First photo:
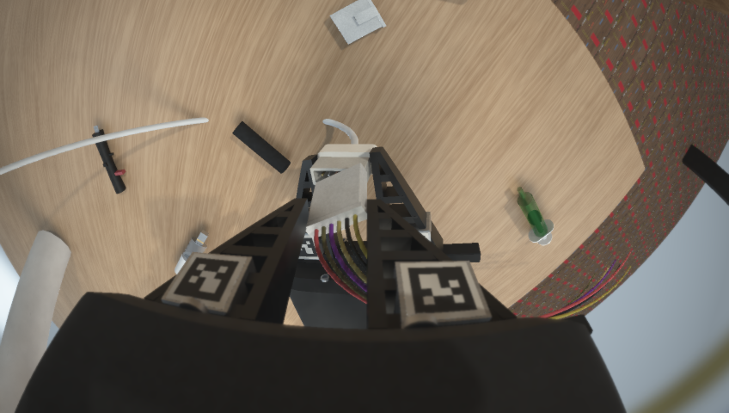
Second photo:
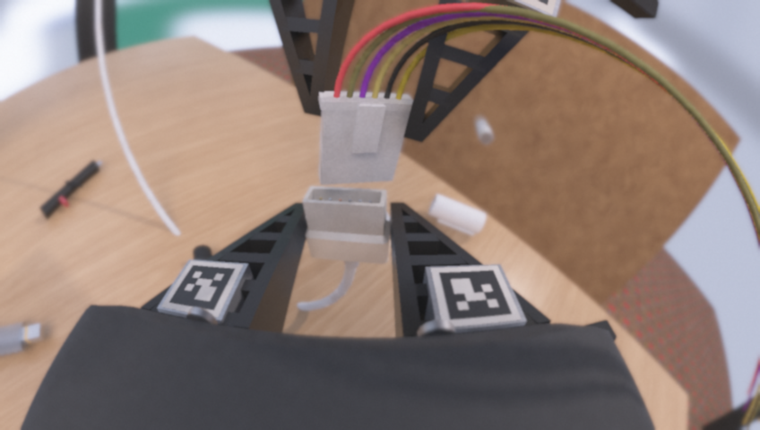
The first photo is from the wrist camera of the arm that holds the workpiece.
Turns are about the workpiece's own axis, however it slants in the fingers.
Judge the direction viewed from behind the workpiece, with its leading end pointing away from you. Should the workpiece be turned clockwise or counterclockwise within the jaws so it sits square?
Clockwise
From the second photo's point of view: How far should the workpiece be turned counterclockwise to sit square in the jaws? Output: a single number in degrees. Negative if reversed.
-29
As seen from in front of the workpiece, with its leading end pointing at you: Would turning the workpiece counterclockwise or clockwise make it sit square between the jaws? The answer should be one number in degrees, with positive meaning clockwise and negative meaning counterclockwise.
-29
